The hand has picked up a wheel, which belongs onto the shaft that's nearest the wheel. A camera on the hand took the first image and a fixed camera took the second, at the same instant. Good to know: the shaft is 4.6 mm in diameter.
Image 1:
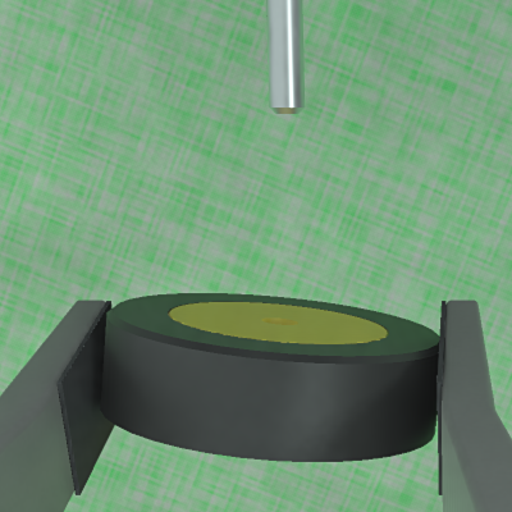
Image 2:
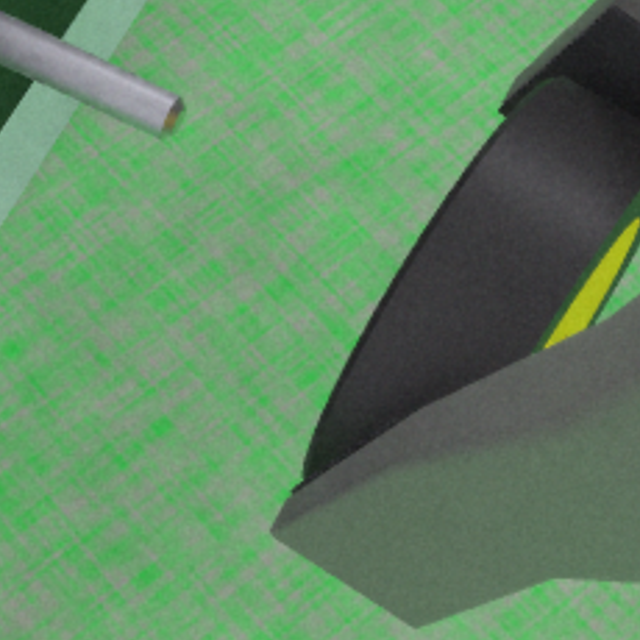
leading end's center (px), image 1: (280, 321)
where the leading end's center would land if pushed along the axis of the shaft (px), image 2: (166, 158)
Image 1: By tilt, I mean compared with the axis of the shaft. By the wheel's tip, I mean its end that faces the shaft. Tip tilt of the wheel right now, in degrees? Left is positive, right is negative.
-7°
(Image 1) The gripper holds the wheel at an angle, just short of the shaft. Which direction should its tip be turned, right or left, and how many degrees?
Left, 7 degrees
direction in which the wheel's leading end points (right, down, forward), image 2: [-0.82, -0.52, 0.23]
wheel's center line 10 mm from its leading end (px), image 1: (273, 393)
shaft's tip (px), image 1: (287, 113)
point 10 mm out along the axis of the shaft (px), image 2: (274, 166)
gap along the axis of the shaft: 27.8 mm
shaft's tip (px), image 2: (179, 121)
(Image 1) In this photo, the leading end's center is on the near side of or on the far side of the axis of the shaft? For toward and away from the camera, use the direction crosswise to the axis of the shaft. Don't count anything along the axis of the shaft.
far side
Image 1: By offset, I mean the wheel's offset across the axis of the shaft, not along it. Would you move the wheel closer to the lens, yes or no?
Yes
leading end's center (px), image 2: (431, 284)
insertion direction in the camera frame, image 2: [-0.88, -0.43, 0.18]
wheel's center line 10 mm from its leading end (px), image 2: (524, 340)
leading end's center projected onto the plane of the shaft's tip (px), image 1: (274, 113)
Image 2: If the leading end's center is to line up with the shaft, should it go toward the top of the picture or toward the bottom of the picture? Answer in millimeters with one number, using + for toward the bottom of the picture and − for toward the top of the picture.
-3.7
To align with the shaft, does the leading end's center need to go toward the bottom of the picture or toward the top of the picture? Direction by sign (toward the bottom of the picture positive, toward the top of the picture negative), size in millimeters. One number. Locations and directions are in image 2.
-3.7
